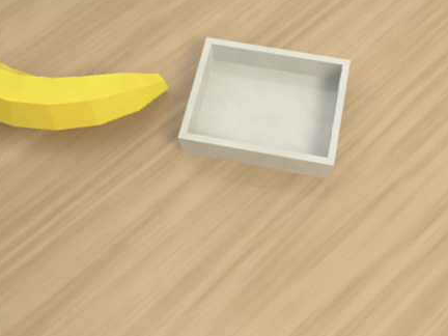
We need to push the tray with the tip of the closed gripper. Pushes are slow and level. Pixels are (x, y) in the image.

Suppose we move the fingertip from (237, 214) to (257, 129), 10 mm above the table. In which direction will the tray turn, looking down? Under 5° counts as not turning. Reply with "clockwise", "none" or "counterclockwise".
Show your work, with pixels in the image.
In the image, it goes mostly up.
The center of mass is at (266, 109).
The push's line passes through the center of mass.
Pushing up, through the center of mass, slides it with almost no turn.
Answer: none
